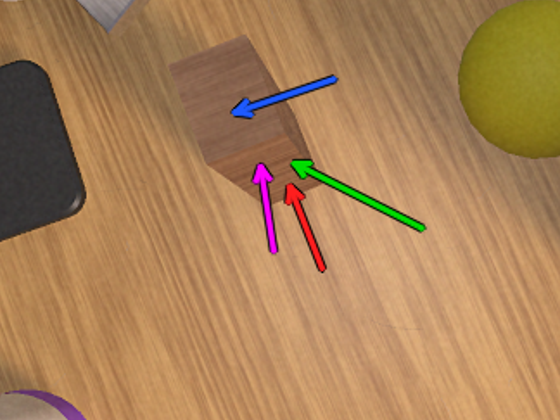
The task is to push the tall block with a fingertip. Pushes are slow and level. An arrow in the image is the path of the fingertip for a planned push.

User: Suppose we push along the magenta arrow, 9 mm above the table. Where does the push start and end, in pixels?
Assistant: From (273, 250) to (260, 166)

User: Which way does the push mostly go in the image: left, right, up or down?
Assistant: up

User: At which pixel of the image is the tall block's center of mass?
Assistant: (258, 134)

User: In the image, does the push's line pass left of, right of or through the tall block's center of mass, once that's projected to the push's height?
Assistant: Left of it

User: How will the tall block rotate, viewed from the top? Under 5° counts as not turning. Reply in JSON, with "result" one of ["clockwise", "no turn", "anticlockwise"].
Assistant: {"result": "clockwise"}
